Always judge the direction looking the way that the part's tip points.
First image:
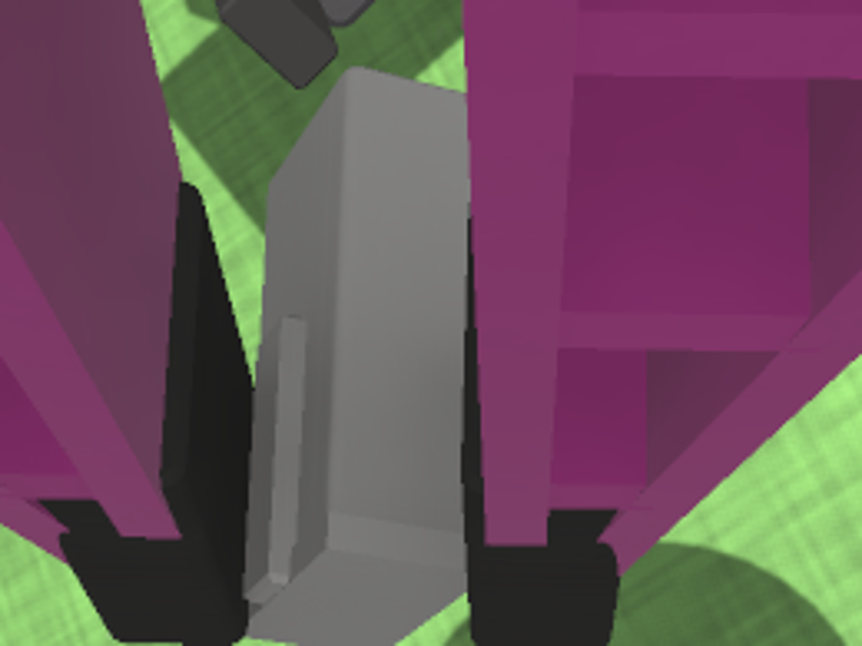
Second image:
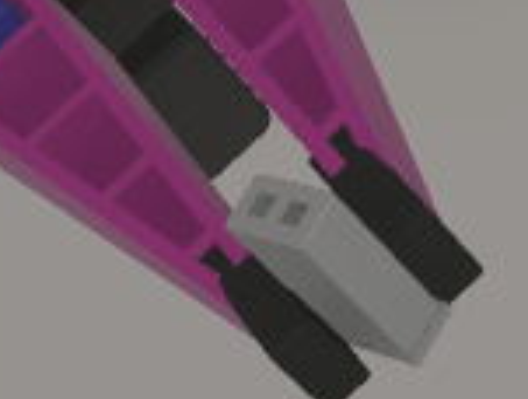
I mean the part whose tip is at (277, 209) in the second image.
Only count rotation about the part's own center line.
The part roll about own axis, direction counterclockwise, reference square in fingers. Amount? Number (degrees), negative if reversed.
-24
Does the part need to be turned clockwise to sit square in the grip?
no
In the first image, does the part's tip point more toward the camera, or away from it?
away
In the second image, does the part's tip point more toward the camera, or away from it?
toward
